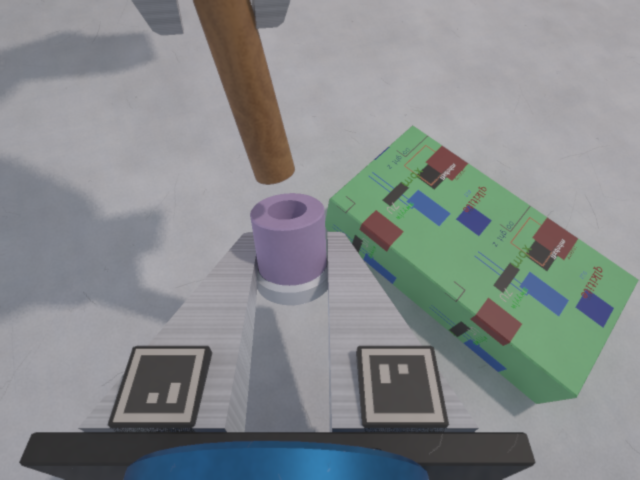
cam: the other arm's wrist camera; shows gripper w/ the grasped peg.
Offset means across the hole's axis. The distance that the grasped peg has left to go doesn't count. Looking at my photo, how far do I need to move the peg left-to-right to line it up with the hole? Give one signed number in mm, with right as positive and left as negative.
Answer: +2.1 mm
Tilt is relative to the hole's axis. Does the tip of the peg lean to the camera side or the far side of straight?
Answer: It leans to the far side, by 7°.
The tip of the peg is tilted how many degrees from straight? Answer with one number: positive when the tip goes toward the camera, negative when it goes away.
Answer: -7°
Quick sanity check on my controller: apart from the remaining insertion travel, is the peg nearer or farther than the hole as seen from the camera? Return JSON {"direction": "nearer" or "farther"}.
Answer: {"direction": "nearer"}
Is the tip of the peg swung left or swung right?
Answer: It's swung right.
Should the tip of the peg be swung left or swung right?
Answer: It should be swung left.
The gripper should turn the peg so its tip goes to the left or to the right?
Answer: So the tip goes to the left.
